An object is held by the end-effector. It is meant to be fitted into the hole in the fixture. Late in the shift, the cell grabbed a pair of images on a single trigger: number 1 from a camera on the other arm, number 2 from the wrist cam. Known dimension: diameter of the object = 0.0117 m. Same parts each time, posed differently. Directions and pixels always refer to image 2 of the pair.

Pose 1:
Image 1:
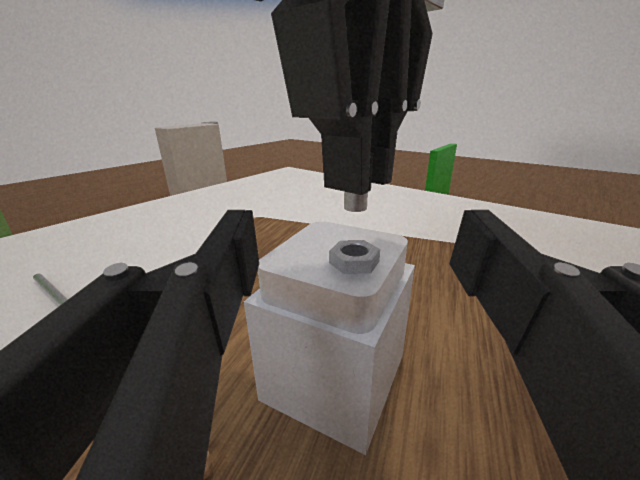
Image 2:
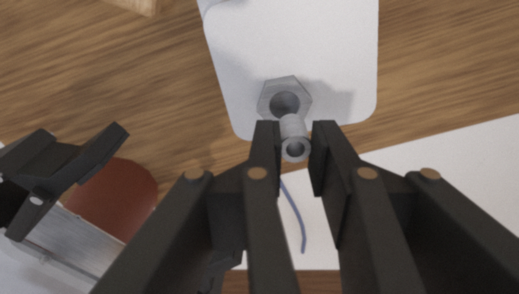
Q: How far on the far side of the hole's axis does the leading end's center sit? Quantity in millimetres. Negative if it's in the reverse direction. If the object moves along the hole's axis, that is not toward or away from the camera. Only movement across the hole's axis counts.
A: -0.9

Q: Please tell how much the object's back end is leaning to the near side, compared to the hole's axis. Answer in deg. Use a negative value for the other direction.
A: 0

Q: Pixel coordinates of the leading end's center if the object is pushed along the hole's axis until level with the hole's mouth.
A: [286, 104]

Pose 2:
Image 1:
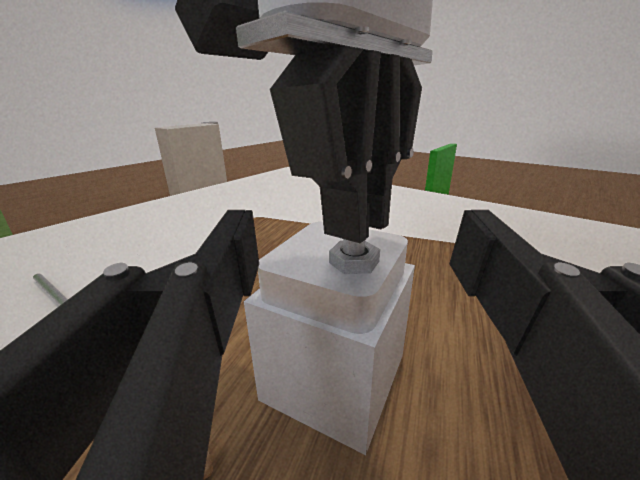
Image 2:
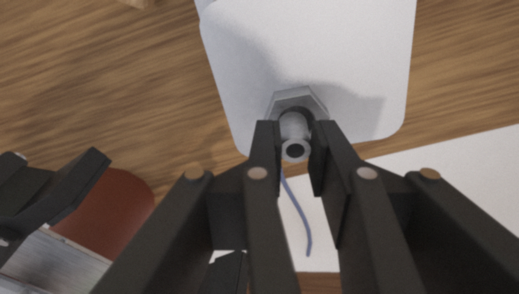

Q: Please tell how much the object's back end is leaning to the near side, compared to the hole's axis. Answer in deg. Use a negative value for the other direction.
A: -3

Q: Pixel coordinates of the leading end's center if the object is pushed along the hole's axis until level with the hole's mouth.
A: [292, 123]

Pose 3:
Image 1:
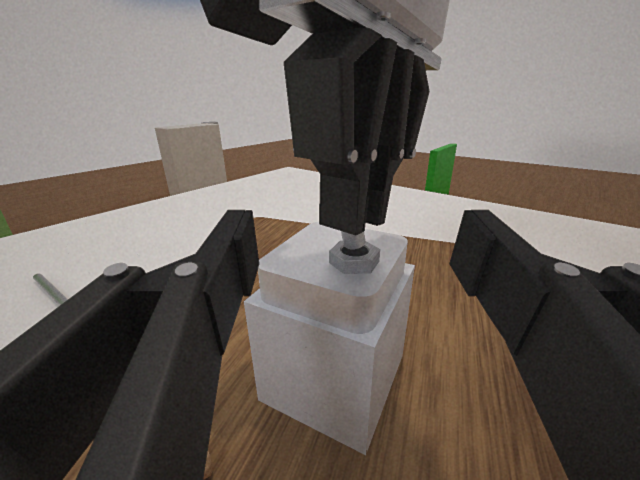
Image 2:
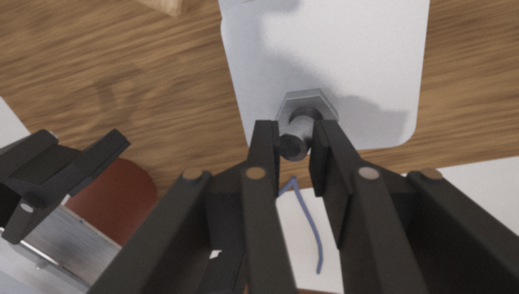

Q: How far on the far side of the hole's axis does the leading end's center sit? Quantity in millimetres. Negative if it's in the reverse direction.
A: 0.0

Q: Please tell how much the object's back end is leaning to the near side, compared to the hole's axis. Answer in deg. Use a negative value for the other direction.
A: 3

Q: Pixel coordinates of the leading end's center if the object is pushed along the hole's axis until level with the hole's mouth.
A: [304, 123]

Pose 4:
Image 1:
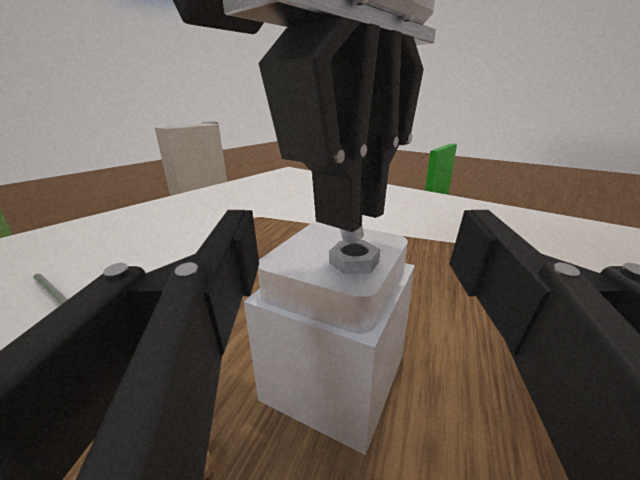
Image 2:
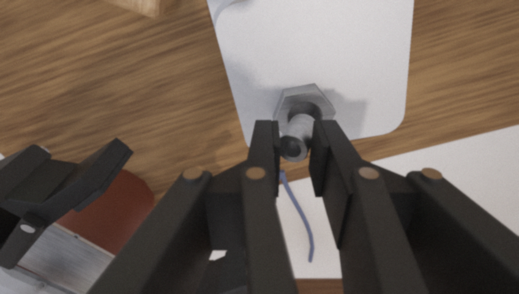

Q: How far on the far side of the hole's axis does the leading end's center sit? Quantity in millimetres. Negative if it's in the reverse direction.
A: -1.1

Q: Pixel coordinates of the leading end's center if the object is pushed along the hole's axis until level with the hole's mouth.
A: [300, 117]
